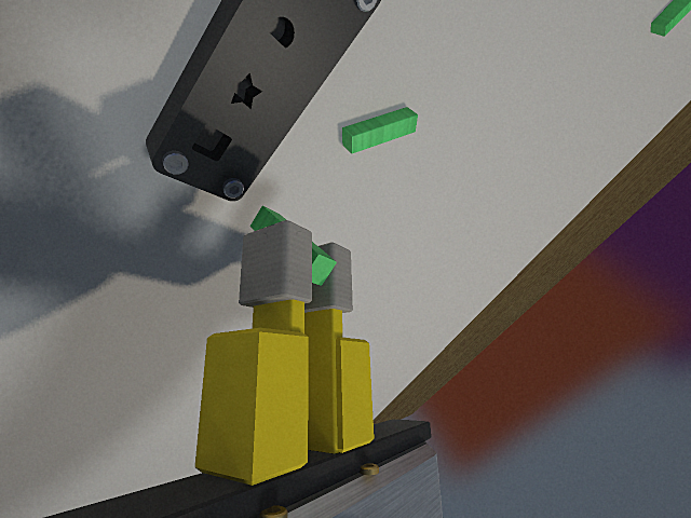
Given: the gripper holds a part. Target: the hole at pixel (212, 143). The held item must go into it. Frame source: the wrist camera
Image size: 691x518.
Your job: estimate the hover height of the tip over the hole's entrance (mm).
17.9 mm

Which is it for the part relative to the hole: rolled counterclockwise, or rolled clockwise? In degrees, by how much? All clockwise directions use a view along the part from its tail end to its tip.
Clockwise, 3°

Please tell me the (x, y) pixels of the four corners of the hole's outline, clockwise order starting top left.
[206, 123], [233, 138], [217, 162], [190, 148]

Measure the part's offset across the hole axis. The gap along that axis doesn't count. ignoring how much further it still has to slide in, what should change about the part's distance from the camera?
make it closer

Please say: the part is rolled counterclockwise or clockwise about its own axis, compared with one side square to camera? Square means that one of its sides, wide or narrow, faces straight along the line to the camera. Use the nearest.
Counterclockwise

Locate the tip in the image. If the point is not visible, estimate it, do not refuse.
[265, 220]

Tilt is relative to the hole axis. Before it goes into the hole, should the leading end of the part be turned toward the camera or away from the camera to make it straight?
toward

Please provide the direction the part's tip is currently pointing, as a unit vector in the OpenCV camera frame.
[-0.60, -0.51, 0.62]

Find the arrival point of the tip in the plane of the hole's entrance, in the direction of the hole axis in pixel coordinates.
[247, 189]

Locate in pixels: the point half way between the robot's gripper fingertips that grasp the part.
[300, 243]
